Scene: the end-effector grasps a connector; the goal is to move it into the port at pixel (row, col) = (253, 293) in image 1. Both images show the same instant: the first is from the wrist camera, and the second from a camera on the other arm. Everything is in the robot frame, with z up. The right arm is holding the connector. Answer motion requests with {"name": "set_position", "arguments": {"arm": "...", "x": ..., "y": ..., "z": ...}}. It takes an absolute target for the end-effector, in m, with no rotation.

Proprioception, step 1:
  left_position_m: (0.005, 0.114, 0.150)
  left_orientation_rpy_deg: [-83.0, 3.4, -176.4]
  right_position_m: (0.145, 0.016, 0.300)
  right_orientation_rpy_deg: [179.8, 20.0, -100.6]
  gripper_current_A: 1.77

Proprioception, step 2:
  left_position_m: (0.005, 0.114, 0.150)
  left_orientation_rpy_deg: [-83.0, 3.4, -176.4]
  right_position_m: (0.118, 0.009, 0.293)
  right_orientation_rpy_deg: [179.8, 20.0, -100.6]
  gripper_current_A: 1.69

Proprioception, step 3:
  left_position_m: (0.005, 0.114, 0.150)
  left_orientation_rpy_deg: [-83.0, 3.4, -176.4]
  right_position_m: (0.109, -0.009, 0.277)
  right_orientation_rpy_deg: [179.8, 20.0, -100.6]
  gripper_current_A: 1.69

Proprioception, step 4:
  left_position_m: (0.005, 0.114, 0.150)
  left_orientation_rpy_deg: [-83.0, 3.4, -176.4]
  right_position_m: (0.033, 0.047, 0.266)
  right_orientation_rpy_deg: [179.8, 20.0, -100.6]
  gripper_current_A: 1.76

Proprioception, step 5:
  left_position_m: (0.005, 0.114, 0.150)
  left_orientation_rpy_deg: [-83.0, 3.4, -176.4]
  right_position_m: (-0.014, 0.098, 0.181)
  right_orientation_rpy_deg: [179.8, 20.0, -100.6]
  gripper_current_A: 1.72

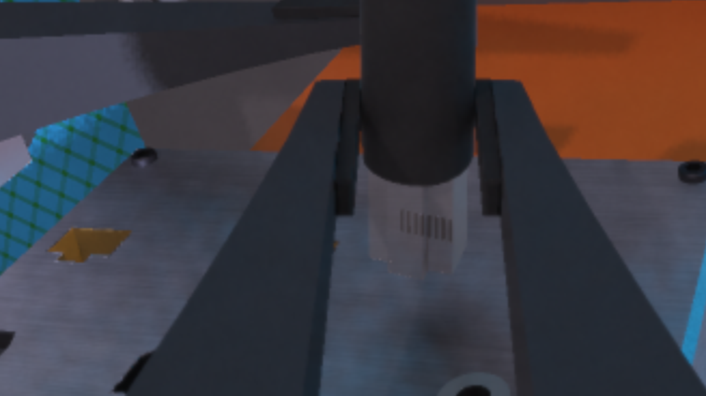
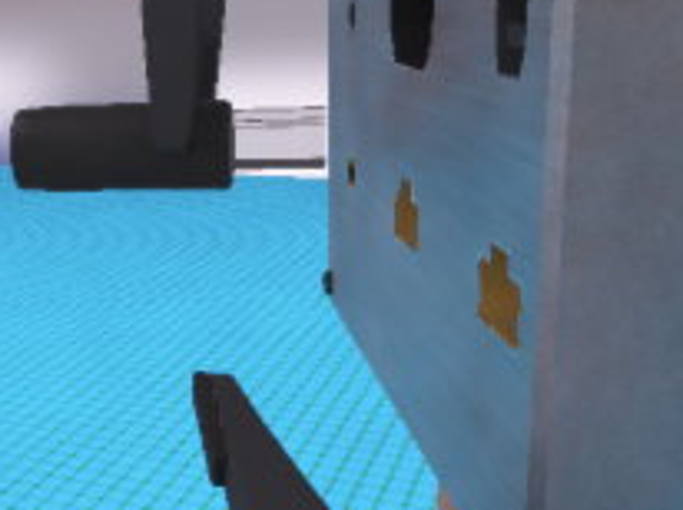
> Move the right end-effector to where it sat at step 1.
{"name": "set_position", "arguments": {"arm": "right", "x": 0.145, "y": 0.016, "z": 0.300}}
